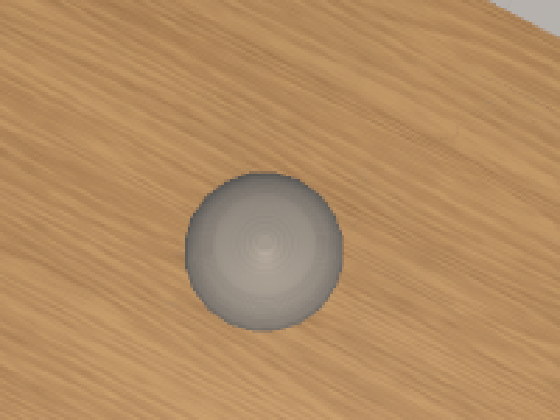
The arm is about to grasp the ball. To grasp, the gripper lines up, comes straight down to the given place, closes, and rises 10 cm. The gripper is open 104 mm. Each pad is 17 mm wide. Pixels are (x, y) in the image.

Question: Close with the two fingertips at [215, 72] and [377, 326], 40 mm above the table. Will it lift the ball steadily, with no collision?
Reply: No
